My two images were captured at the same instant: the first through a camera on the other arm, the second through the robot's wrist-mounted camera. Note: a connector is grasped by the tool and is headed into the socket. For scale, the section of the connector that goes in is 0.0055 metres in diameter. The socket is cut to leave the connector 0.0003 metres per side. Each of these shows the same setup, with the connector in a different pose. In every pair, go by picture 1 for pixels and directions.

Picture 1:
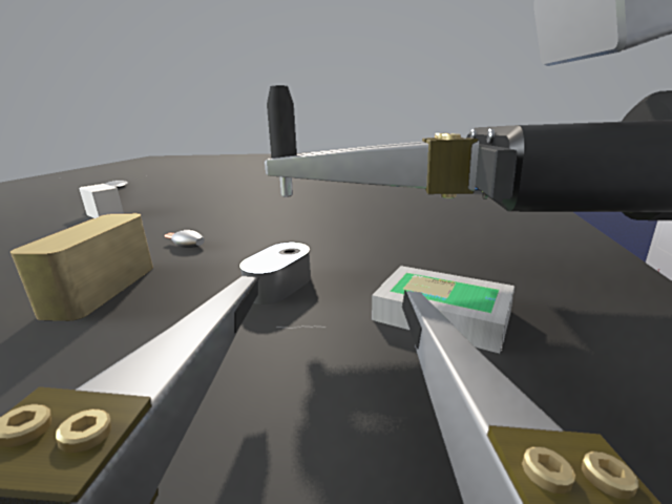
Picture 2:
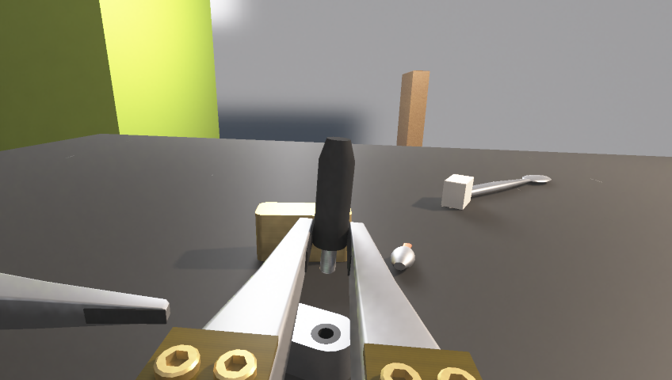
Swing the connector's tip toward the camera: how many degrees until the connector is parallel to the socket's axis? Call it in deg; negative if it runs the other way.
-3
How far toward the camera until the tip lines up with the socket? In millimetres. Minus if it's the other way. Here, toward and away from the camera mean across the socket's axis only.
-0.4
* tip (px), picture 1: (287, 196)
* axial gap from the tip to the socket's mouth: 27.8 mm

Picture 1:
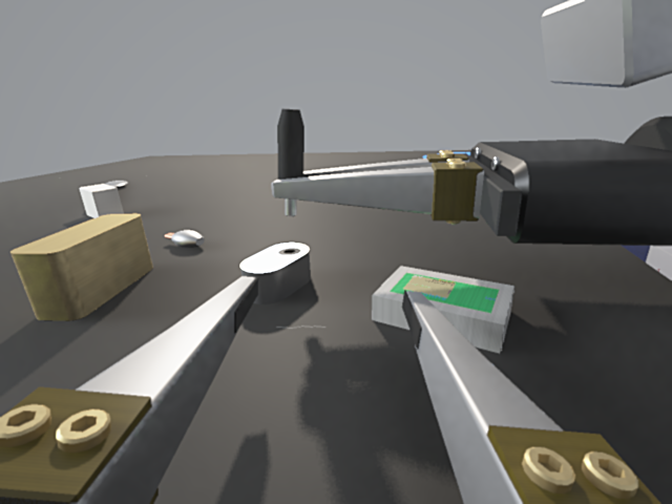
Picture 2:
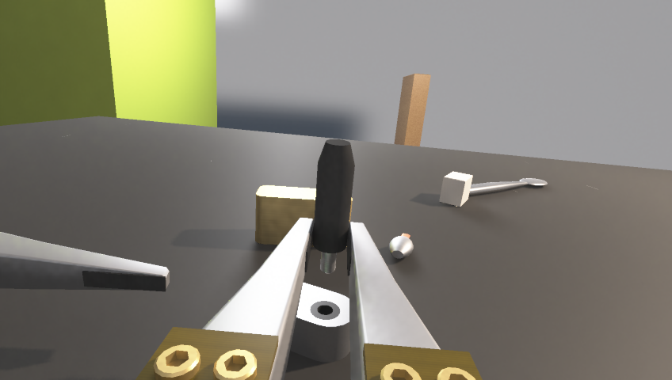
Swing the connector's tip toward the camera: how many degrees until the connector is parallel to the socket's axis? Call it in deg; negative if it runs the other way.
2
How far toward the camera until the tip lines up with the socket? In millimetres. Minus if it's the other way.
-1.1
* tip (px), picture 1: (290, 215)
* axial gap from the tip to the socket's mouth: 18.6 mm

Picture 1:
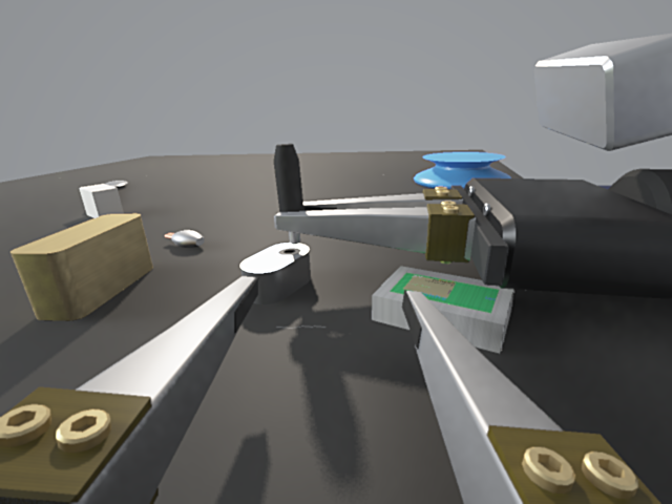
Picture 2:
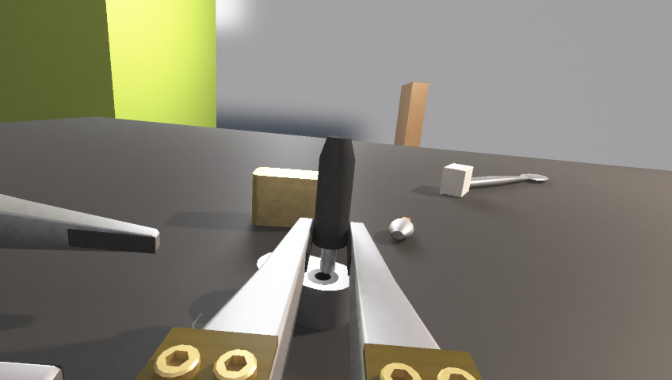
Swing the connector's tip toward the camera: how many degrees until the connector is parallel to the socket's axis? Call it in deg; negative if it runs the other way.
-1
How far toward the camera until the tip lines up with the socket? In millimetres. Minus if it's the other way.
0.4
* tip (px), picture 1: (295, 243)
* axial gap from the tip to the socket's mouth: 3.8 mm

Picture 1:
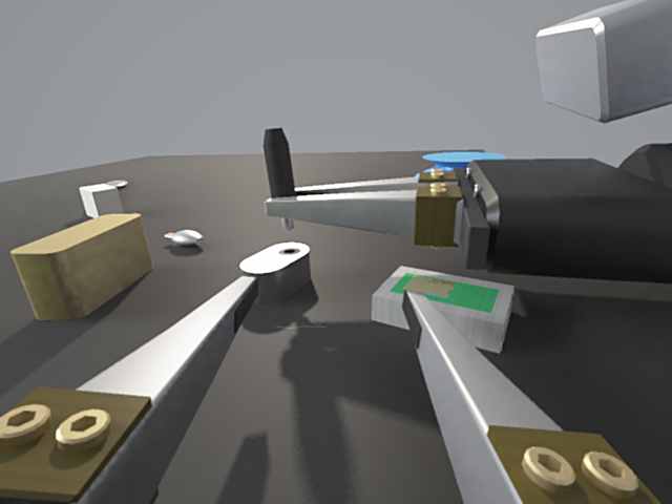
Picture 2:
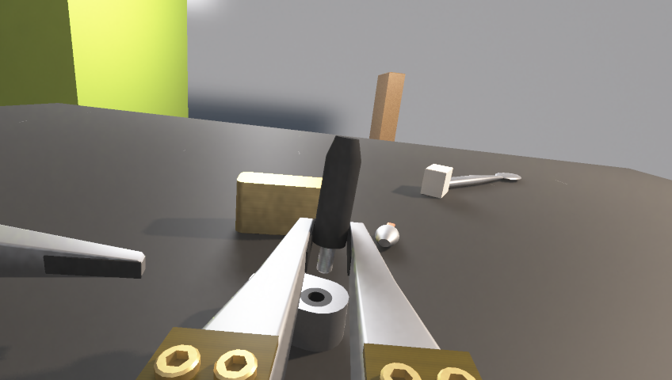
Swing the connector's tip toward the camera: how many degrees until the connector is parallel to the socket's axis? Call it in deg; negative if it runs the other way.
-5
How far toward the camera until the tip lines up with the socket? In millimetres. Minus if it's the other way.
1.5
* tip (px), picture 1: (288, 230)
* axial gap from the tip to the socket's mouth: 10.8 mm

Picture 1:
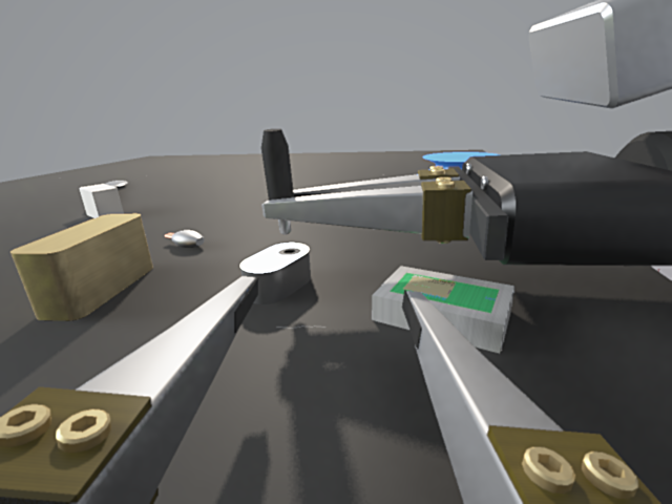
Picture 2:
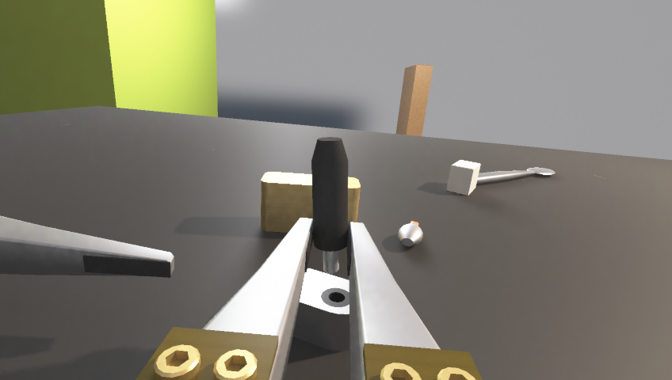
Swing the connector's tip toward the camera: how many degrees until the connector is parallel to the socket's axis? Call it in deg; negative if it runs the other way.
5
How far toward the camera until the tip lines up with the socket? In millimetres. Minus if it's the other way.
-2.8
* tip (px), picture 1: (285, 233)
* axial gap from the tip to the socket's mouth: 10.7 mm
